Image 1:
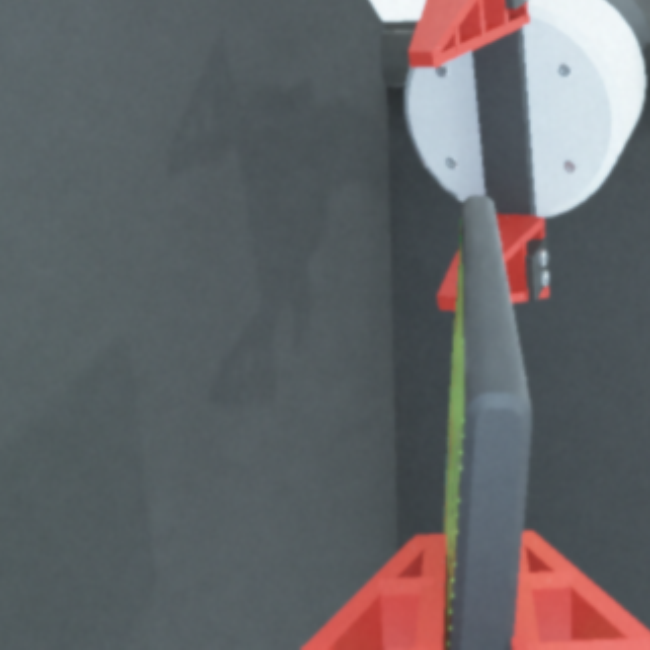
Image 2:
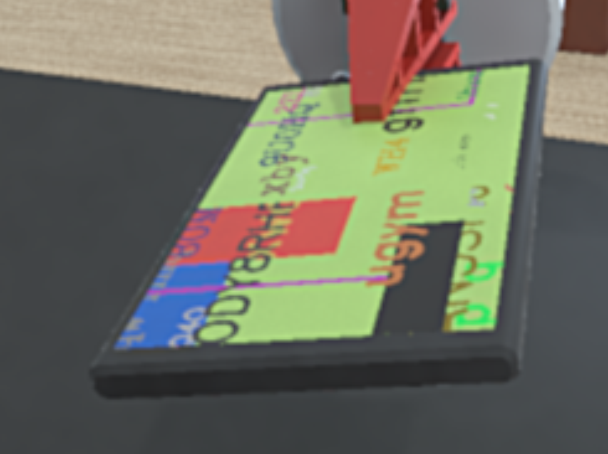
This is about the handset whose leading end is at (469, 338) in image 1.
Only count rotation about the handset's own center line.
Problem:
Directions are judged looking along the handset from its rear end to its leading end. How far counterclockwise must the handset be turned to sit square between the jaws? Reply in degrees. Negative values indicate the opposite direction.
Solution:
5
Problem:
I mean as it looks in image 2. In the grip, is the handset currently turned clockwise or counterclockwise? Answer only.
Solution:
Counterclockwise
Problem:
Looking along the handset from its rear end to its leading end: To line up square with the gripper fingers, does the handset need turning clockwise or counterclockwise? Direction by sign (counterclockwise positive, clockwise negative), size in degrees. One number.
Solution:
5
